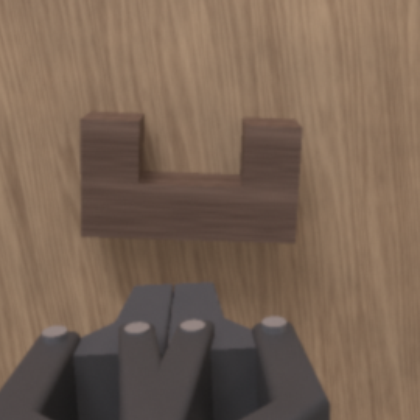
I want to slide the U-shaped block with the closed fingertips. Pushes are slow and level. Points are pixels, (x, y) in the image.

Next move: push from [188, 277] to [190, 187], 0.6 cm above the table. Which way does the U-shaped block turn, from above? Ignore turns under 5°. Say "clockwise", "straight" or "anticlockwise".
straight

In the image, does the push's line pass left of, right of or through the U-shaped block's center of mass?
Through it

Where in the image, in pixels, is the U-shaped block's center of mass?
[191, 185]
